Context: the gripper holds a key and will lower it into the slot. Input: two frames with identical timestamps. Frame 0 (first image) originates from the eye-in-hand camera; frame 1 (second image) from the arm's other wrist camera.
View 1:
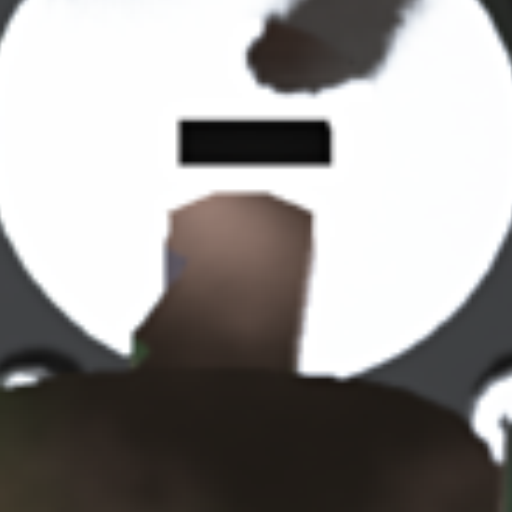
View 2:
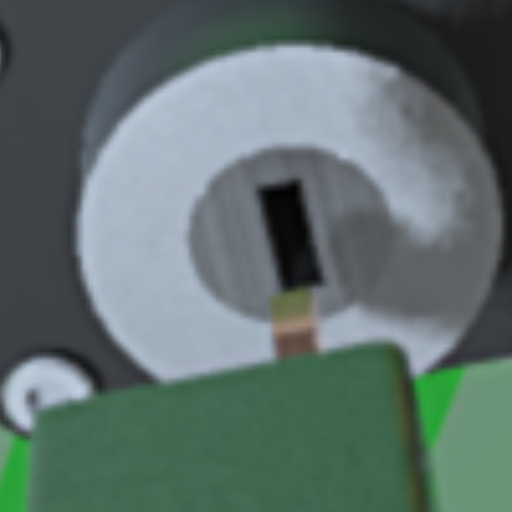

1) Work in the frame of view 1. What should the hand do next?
It's lined up and straight, so push it straight in.
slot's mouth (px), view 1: [254, 143]
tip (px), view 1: [241, 211]
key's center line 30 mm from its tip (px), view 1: [185, 476]
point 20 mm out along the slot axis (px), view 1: [222, 292]
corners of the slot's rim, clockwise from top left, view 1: [173, 116], [333, 116], [334, 170], [175, 170]
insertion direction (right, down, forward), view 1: [0.00, -0.32, 0.95]
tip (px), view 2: [298, 314]
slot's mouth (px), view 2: [290, 236]
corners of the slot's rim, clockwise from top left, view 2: [255, 186], [300, 177], [325, 285], [281, 293]
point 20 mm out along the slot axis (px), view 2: [305, 404]
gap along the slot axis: 10 mm
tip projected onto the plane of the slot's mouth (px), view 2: [291, 237]
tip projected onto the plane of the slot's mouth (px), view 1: [256, 143]
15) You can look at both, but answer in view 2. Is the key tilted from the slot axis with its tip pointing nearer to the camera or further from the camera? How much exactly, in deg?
0 degrees
